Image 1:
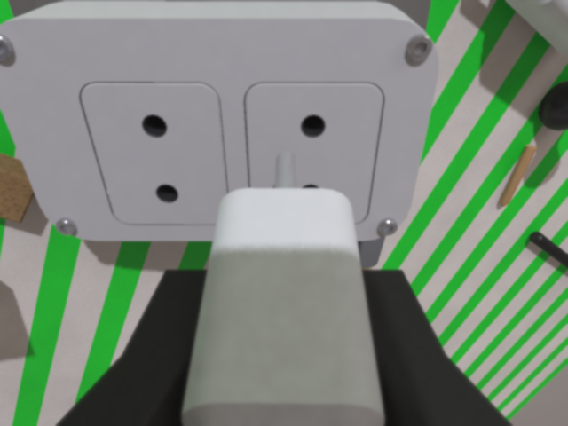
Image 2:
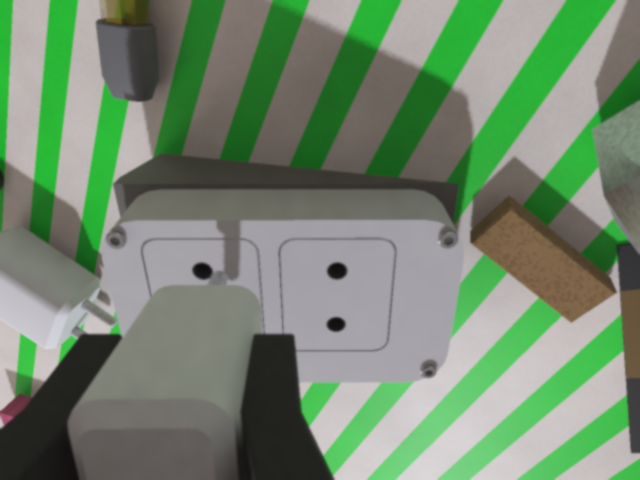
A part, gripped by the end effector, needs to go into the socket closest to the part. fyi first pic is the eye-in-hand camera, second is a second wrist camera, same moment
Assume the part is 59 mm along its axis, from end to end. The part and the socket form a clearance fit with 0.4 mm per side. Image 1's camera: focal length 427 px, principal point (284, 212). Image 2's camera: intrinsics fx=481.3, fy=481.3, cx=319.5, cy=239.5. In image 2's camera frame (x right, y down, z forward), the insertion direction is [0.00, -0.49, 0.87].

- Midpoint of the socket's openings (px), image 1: (311, 161)
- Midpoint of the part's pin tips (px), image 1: (285, 190)
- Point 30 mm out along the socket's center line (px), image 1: (319, 236)
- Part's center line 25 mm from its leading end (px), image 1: (284, 274)
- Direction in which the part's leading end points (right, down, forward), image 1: [0.01, -0.69, 0.72]
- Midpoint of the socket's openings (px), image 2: (206, 298)
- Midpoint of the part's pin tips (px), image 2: (222, 309)
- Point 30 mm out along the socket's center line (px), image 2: (180, 374)
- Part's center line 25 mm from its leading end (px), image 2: (202, 364)
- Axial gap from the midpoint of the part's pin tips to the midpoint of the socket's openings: 9 mm
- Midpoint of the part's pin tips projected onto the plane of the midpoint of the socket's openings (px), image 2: (227, 290)
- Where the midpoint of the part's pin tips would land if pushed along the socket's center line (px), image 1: (285, 172)
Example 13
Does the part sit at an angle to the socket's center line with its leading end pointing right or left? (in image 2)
Right
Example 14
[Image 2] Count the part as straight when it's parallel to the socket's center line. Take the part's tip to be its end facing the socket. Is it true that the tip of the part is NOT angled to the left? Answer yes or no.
yes
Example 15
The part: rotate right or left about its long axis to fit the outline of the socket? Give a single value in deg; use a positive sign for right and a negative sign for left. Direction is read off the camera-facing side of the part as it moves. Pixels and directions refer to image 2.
0
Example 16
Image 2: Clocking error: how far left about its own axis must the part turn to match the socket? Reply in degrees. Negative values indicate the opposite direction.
0
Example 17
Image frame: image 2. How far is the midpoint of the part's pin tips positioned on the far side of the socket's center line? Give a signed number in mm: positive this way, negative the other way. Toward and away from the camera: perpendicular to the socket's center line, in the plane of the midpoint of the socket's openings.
-5
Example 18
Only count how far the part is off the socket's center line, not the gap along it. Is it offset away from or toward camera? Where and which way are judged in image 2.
Toward
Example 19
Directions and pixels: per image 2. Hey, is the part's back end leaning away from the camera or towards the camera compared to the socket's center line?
Towards
